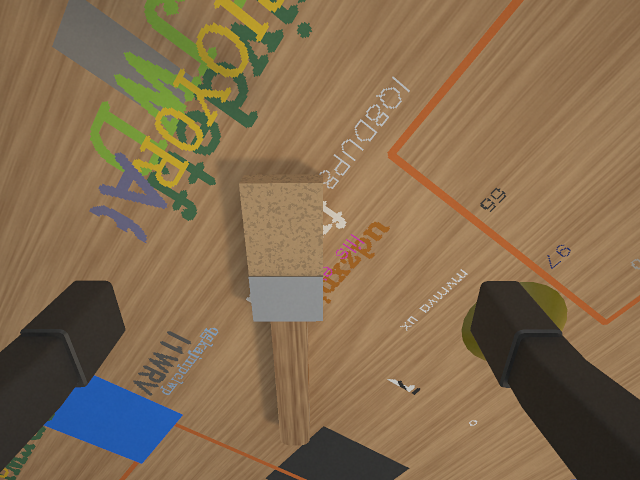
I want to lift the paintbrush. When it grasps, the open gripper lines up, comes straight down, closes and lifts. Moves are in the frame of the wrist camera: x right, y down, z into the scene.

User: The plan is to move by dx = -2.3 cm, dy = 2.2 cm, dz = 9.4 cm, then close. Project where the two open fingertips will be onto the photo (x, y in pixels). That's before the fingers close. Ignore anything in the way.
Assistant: [173, 315] and [353, 315]

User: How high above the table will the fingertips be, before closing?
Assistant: 0.6 cm

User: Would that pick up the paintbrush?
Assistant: Yes

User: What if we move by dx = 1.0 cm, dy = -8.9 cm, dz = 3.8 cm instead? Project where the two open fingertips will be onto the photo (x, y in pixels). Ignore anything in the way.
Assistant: [202, 45] and [457, 45]

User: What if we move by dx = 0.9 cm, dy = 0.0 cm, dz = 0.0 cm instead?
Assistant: [153, 306] and [507, 307]
